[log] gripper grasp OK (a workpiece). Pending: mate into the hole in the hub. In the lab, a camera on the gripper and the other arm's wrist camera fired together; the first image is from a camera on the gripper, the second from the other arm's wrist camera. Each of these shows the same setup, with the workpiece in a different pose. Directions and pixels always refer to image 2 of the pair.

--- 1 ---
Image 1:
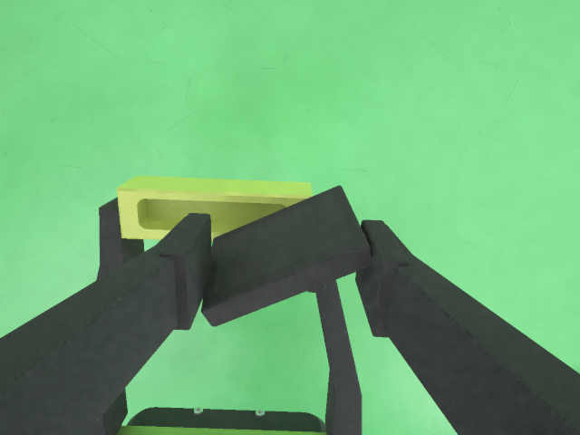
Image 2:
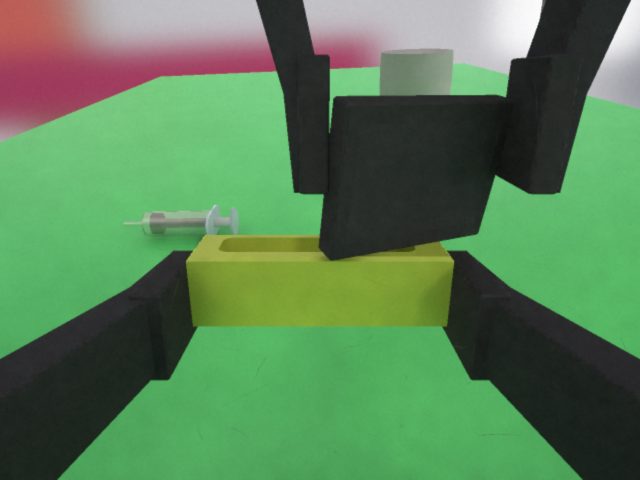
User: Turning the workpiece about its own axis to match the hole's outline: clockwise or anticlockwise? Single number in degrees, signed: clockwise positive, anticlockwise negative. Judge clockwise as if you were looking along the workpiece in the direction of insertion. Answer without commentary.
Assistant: 26
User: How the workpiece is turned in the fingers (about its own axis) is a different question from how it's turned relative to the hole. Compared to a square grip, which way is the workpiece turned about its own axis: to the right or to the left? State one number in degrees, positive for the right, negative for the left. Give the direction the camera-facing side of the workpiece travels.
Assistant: 26
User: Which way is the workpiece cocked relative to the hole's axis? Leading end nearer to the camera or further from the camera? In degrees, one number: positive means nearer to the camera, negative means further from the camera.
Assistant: -9
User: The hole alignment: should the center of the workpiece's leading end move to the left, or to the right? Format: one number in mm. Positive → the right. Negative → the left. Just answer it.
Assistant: -25

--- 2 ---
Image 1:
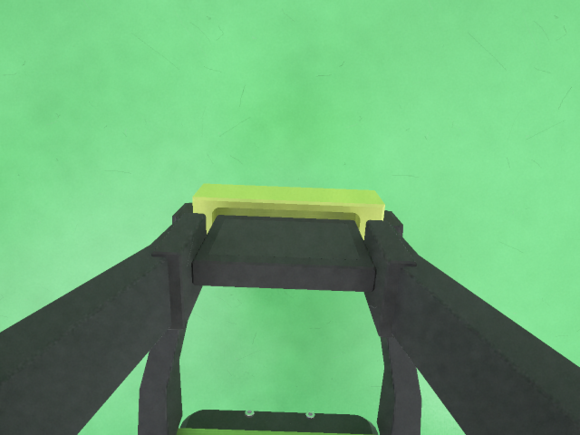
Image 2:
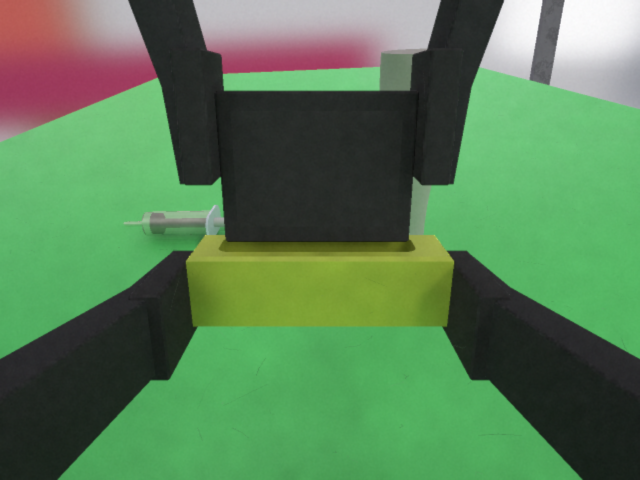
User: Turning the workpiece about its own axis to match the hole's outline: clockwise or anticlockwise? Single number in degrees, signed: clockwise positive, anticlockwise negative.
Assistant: 0
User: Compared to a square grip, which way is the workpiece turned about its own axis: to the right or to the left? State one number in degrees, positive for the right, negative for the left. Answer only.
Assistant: 0
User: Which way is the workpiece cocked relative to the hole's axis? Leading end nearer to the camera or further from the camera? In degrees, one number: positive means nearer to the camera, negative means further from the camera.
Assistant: 0
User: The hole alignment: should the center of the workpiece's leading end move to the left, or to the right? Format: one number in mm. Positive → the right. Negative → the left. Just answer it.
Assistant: 0
